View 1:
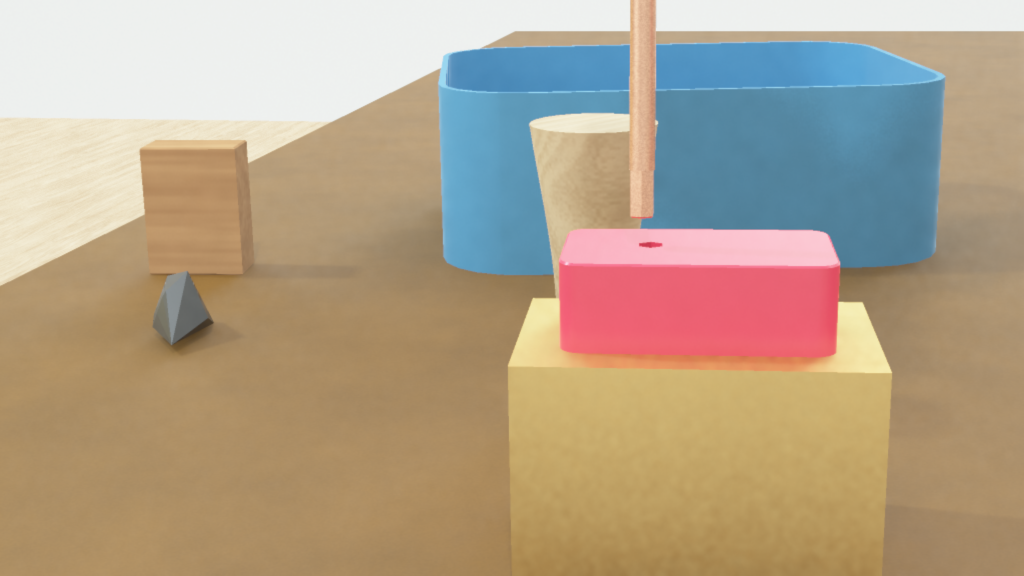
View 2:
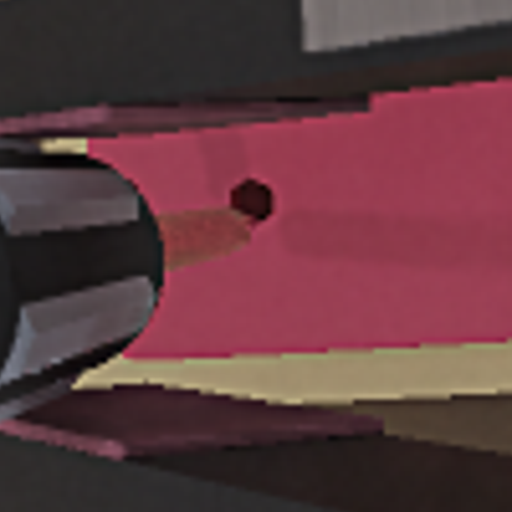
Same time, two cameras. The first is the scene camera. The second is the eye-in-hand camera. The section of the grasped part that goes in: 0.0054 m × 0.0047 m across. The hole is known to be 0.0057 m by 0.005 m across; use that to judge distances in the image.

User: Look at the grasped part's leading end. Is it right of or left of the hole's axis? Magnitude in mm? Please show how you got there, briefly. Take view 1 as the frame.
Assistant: Leading end at [641, 217], hole at [650, 244]
Gap along the axis ≈ 6.5 mm
Pushed straight in, it lands at [641, 247]
Its miss has a component of 9.0 px left
Scale that way ≈ 4.73 px/mm
Offset = 9.0 / 4.73 = 1.9 mm
So: 1.9 mm left
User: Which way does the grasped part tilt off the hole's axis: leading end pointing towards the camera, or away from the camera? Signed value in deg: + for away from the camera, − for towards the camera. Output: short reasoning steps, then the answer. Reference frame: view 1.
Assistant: Leading end at [641, 217]
30 mm back along its center line: [642, 73]
If it were straight, that would be at [642, 74]
The difference has a component of 1.7 px away from the camera
At about 0.59 px/mm, that's 1.7 / 0.59 = 2.9 mm
Its back end leans asin(2.9 / 30) = 6° that way, so its leading end points towards the camera
So: -6
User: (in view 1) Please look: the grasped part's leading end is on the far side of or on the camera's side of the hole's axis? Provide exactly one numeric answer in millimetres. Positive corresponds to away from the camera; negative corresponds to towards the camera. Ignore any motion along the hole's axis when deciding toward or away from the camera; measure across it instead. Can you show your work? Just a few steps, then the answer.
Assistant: Leading end at [641, 217], hole at [650, 244]
Gap along the axis ≈ 6.5 mm
Pushed straight in, it lands at [641, 247]
Its miss has a component of 2.4 px towards the camera
Scale that way ≈ 1.09 px/mm
Offset = 2.4 / 1.09 = 2.2 mm
So: -2.2
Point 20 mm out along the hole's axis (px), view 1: [651, 151]
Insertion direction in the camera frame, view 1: [0.02, 0.97, 0.26]
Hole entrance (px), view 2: [251, 202]
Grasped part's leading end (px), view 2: [229, 230]
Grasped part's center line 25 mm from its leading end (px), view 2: [191, 237]
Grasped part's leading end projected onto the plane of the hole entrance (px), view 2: [237, 223]
